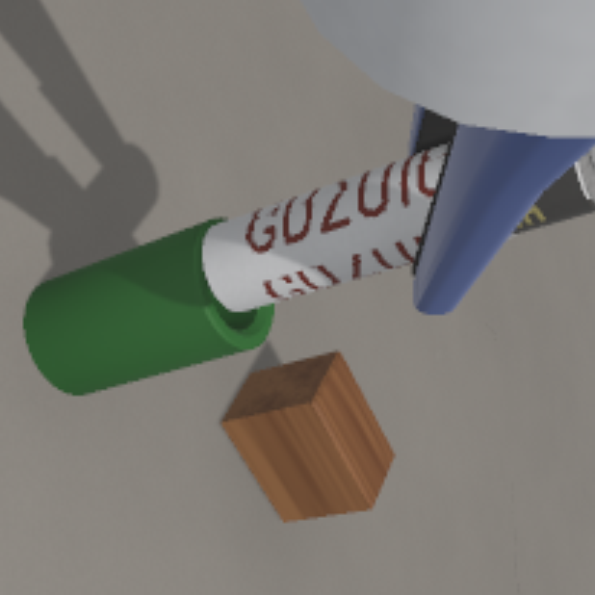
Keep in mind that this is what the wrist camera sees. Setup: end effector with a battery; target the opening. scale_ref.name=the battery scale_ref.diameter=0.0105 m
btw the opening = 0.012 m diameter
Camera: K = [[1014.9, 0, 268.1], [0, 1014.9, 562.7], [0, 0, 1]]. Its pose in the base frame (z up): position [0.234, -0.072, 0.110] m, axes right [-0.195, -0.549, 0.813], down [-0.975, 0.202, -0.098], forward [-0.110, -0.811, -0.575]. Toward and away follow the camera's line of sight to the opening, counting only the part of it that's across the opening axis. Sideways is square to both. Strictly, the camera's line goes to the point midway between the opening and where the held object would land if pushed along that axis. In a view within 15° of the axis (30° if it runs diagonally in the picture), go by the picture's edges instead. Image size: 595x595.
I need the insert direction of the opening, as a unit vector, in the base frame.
[0.00, 0.00, -1.00]
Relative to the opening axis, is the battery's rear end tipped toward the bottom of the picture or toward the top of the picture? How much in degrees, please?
down, 1°
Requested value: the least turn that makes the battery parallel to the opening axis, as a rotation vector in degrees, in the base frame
[0, 1, 0]
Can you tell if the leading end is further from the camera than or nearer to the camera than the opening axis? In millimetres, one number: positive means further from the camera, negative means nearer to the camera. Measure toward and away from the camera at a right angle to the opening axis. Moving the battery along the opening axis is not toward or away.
-11.5
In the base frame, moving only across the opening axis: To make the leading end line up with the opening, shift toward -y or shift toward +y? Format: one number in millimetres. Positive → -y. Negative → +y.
11.7
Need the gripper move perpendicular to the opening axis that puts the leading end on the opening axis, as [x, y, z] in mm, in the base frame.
[0.3, -11.7, 0.0]
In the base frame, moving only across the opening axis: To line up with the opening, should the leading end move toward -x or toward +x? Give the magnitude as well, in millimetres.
+x, 0.3 mm
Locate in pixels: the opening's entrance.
[237, 283]
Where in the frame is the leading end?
[227, 269]
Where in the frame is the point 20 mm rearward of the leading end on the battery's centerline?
[372, 223]
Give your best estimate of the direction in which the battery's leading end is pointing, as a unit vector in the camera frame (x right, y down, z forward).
[-0.82, 0.08, 0.57]
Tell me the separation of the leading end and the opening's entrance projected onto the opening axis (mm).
6.7 mm
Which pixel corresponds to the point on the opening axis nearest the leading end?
[279, 270]
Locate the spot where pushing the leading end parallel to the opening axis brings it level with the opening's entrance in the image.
[184, 283]
